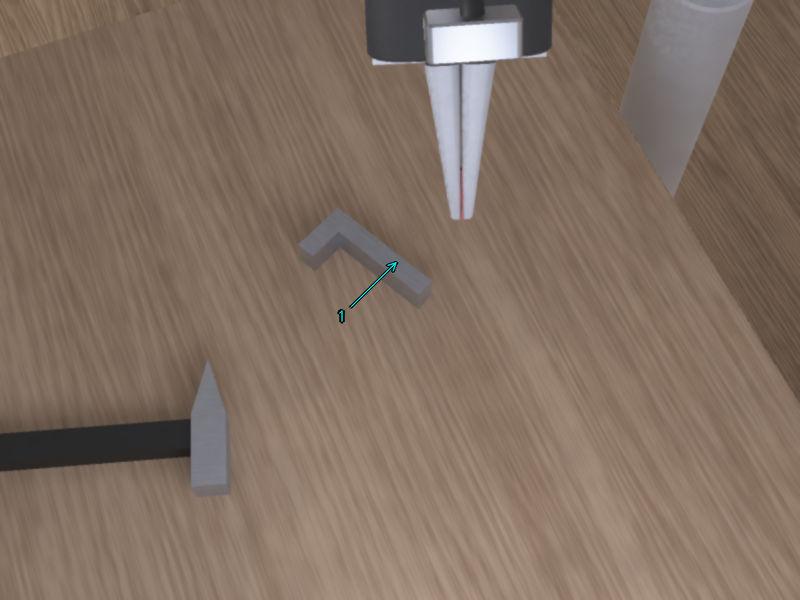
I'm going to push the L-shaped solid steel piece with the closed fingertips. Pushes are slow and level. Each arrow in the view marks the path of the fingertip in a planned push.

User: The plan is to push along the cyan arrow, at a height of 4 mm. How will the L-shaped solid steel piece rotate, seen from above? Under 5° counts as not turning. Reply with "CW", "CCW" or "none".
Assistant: CCW
